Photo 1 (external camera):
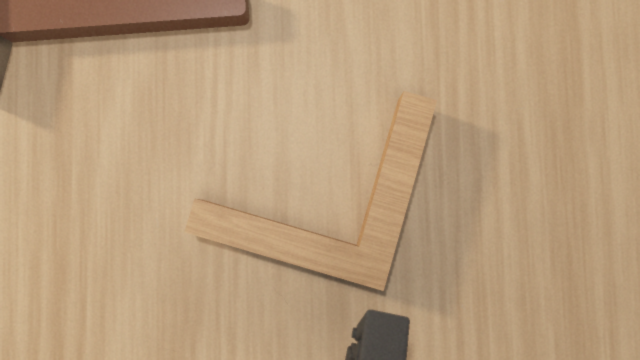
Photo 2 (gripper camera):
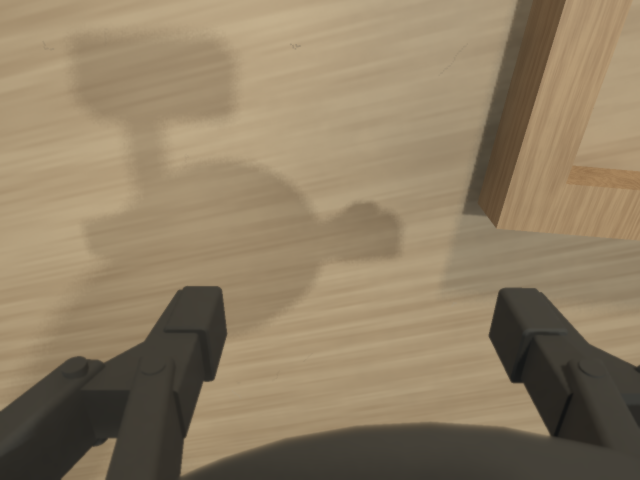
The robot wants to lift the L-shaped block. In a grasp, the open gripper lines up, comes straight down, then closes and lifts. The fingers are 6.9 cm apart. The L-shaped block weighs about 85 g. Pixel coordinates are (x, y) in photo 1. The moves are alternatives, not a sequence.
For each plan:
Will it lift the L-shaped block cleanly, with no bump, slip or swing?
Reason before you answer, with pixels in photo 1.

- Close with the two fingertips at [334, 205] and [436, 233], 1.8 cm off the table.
Way in: clear.
The fingers overlap it by 0.9 cm from their tips.
Width at the pads: 2.1 cm
Once gripped, the pads press on it head-on.
Weight: about 85 g
Center of mass: [336, 212], 3.1 cm horizontally from the middle of where it's gripped
The pads can hold that.
Answer: Yes

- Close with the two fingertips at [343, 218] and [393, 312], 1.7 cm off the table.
Way in: clear.
The fingers overlap it by 1.0 cm from their tips.
Width at the pads: 3.8 cm
Once gripped, the pads press on it about 20° from head-on.
Weight: about 85 g
Center of mass: [336, 212], 3.7 cm horizontally from the middle of where it's gripped
The pads can hold that.
Answer: Yes

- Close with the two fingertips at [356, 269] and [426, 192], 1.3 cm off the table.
Way in: a finger hits the L-shaped block at [344, 279].
Answer: No

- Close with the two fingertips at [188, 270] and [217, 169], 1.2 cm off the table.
Way in: clear.
The fingers overlap it by 1.5 cm from their tips.
Width at the pads: 2.1 cm
Once gripped, the pads press on it head-on.
Weight: about 85 g
Center of mass: [336, 212], 9.1 cm horizontally from the middle of where it's gripped
The pads can hold that.
Answer: Yes

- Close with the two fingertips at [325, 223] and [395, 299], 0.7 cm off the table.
Way in: clear.
The fingers overlap it by 1.9 cm from their tips.
Width at the pads: 4.9 cm
Once gripped, the pads press on it about 20° from head-on.
Weight: about 85 g
Center of mass: [336, 212], 3.5 cm horizontally from the middle of where it's gripped
The pads can hold that.
Answer: Yes

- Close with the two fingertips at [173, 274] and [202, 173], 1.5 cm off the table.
Way in: clear.
The fingers overlap it by 1.1 cm from their tips.
Width at the pads: 2.1 cm
Once gripped, the pads press on it head-on.
Weight: about 85 g
Center of mass: [336, 212], 9.4 cm horizontally from the middle of where it's gripped
The pads can hold that.
Answer: Yes

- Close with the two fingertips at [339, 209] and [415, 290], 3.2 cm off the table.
Way in: clear.
Between the pads: nothing. They close 0.5 cm short of it.
Answer: No

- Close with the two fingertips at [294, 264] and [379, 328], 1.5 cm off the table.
Way in: a finger hits the L-shaped block at [279, 260].
Answer: No
